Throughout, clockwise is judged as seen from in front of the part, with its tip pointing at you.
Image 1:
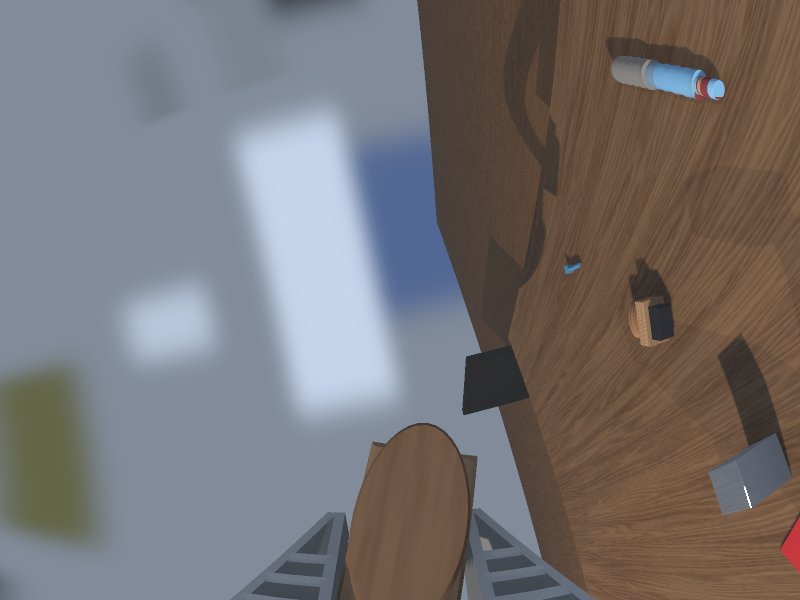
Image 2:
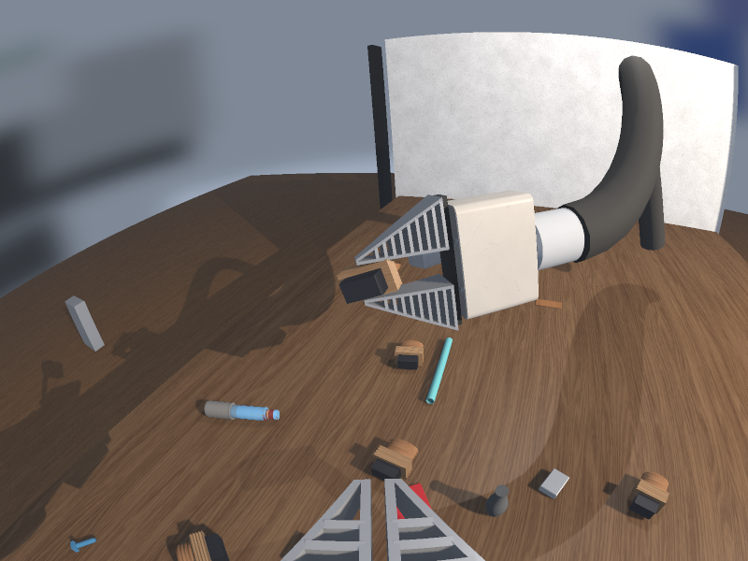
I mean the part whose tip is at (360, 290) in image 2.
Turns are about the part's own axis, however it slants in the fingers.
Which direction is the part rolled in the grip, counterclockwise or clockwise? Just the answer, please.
Counterclockwise
